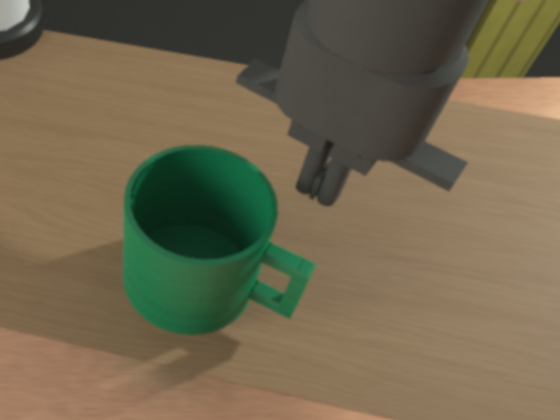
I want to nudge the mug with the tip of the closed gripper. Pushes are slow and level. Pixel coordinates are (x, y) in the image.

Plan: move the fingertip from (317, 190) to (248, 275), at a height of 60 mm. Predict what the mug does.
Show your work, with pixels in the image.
In the image, it goes mostly down.
The center of mass is at (200, 252). Projected to the push's height, it's at (206, 225).
The push's line passes right of the center of mass.
Pushing down, right of the center of mass, turns it clockwise.
Answer: It slides, and turns clockwise by about 25° (seen from above).
